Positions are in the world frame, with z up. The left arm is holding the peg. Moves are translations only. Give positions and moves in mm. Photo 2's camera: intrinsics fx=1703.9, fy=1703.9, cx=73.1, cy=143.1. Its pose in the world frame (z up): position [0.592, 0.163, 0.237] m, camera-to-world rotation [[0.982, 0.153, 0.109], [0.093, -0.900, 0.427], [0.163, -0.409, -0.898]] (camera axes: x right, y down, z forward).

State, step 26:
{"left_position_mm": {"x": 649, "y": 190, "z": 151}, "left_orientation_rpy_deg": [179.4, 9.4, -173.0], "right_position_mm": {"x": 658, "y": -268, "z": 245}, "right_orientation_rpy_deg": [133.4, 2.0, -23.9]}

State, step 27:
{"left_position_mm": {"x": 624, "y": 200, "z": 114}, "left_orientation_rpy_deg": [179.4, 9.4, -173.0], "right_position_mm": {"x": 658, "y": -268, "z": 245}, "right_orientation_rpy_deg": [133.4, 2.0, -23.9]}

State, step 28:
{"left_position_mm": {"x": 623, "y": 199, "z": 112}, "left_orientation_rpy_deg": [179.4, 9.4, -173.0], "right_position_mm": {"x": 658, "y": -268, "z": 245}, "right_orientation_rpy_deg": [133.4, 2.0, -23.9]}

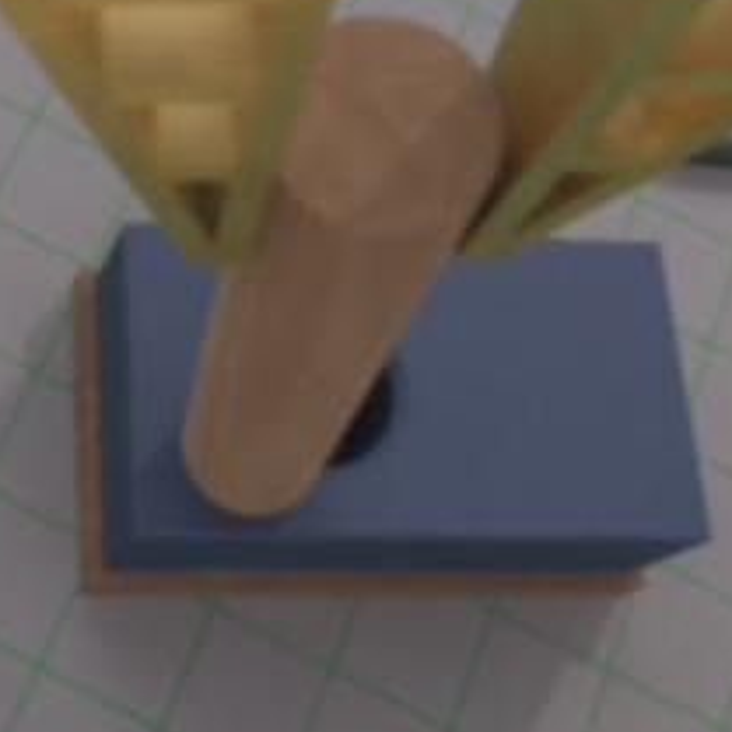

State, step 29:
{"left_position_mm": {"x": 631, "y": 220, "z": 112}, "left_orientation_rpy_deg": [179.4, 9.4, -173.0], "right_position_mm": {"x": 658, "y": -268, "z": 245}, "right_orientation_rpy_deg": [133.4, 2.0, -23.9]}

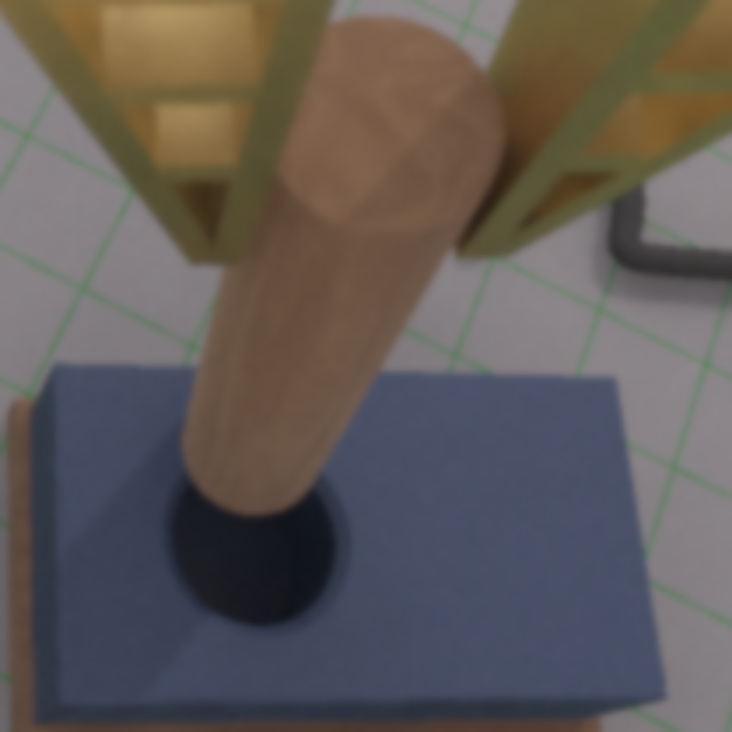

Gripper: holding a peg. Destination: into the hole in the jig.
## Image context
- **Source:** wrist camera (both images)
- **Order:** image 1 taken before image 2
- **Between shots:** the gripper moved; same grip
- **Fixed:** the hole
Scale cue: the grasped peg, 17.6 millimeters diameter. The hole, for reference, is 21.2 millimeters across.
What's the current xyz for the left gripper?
{"x": 631, "y": 220, "z": 112}

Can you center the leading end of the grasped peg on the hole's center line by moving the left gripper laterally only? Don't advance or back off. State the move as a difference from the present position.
{"x": 2, "y": -11, "z": 0}

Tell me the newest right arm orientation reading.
[133.4, 2.0, -23.9]

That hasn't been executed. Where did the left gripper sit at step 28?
{"x": 623, "y": 199, "z": 112}
